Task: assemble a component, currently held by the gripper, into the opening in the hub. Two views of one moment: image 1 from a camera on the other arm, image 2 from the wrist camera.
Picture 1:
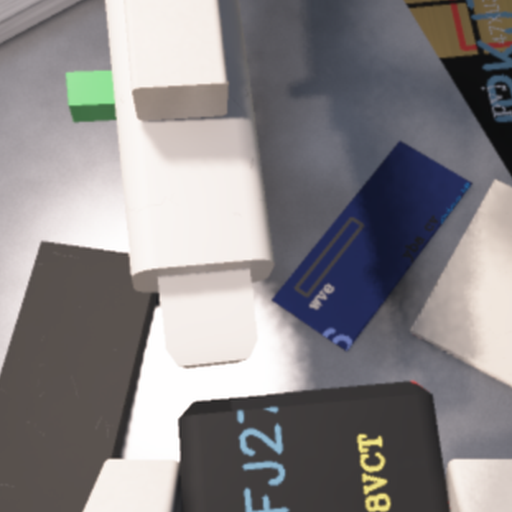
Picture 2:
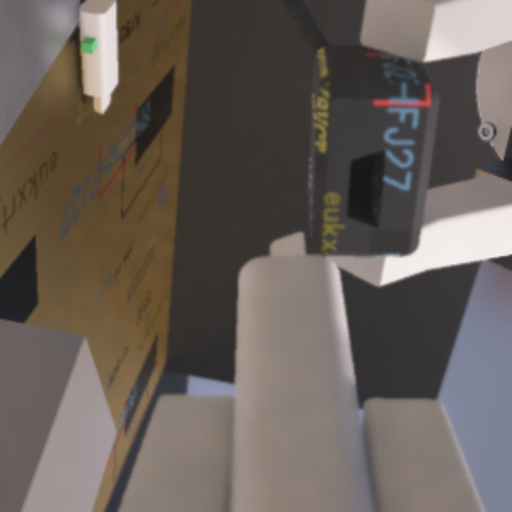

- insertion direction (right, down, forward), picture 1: [0.10, 0.97, -0.24]
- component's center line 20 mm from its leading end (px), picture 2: (292, 348)
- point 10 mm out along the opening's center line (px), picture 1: (278, 324)

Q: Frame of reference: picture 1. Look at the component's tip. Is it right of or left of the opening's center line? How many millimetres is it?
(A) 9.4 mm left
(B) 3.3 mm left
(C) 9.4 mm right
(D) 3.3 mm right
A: A
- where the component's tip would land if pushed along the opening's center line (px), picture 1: (217, 417)
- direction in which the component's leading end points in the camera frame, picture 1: [0.13, 0.97, -0.21]

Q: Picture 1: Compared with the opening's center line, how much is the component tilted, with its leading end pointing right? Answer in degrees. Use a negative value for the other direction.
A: 2

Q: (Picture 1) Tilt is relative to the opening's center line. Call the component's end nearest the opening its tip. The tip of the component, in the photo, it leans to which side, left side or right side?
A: right
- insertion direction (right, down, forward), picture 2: [0.00, -0.53, 0.85]
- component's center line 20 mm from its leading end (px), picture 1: (198, 233)
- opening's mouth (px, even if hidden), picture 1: (286, 400)
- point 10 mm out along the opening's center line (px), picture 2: (371, 222)
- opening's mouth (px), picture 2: (365, 189)
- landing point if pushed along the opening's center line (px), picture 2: (287, 235)

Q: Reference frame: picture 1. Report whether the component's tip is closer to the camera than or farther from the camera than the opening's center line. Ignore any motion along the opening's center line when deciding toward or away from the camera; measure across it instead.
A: farther

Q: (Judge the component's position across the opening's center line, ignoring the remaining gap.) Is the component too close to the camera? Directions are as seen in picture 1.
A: No.
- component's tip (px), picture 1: (213, 364)
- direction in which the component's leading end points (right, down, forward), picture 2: [-0.03, -0.56, 0.83]

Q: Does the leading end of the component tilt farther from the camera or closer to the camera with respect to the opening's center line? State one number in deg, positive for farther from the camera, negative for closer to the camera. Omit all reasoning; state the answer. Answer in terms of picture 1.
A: 2

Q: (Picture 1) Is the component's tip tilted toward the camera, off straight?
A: No.
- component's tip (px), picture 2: (287, 261)
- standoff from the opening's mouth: 7.6 mm

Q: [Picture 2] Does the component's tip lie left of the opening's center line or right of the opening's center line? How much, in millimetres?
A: 13.0 mm left

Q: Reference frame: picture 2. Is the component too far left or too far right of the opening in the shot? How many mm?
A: Left, 13.0 mm
